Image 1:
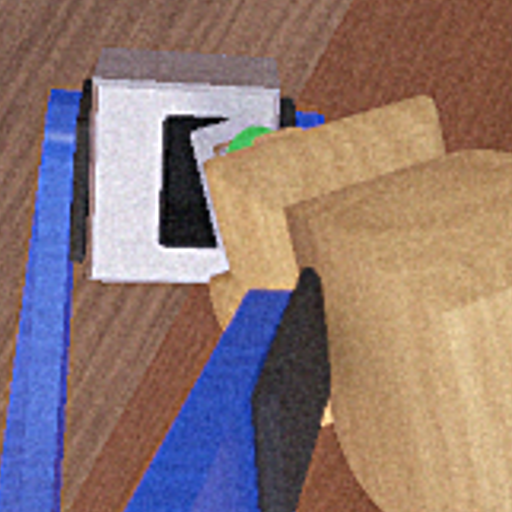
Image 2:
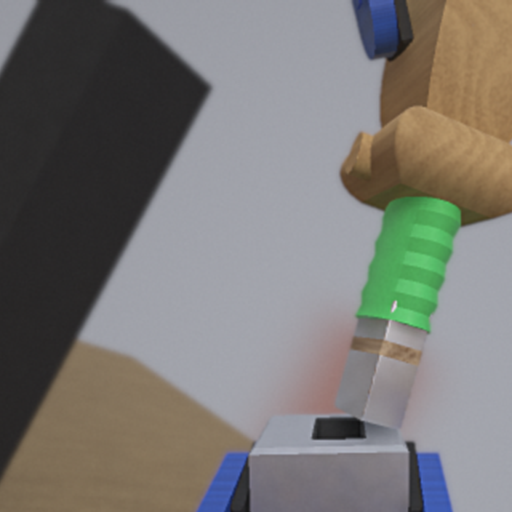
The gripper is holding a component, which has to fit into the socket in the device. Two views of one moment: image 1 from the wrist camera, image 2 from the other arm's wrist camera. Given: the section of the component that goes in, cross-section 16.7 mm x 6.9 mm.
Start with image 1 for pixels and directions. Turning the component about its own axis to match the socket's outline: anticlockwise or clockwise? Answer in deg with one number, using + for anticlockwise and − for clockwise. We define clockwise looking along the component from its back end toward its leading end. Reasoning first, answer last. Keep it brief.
Across its leading end, its midline runs from (204, 191) to (252, 176)
Matched to the socket, that would run from (203, 184) to (253, 183)
So it's rolled about 16° anticlockwise
So: -16

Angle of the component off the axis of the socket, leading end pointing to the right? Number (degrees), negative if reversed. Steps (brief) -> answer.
Leading end at (228, 184)
50 mm back along its center line: (383, 287)
If it were straight, that would be at (234, 349)
The difference has a component of 149.8 px to the right
At about 10.38 px/mm, that's 149.8 / 10.38 = 14.4 mm
Its back end leans asin(14.4 / 50) = 17° that way, so its leading end points to the left
So: -17

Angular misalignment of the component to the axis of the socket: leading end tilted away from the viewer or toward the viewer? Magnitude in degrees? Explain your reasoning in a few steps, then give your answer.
Leading end at (228, 184)
50 mm back along its center line: (383, 287)
If it were straight, that would be at (234, 349)
The difference has a component of 48.5 px toward the viewer
At about 9.42 px/mm, that's 48.5 / 9.42 = 5.1 mm
Its back end leans asin(5.1 / 50) = 6° that way, so its leading end points away from the viewer
So: Away, 6°

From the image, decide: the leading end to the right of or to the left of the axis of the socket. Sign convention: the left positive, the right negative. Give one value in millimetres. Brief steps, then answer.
Leading end at (228, 184), socket at (194, 183)
Gap along the axis ≈ 1.4 mm
Pushed straight in, it lands at (228, 180)
Its miss has a component of 34.7 px to the right
Scale that way ≈ 7.92 px/mm
Offset = 34.7 / 7.92 = 4.4 mm
So: -4.4

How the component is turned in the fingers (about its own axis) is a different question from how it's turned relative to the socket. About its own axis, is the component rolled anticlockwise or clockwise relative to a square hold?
Anticlockwise
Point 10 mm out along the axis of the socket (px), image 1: (193, 208)
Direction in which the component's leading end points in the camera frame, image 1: [-0.51, -0.19, 0.84]
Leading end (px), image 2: (365, 417)
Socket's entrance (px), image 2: (339, 427)
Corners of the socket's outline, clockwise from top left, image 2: (318, 417), (360, 417), (362, 438), (314, 439)
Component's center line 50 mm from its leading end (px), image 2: (445, 128)
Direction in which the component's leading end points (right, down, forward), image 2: [-0.27, 0.96, 0.00]
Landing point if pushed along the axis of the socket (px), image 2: (365, 426)

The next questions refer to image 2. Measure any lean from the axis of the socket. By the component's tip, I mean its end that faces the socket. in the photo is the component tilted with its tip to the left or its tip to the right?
left

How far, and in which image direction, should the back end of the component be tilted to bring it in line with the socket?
16° to the left
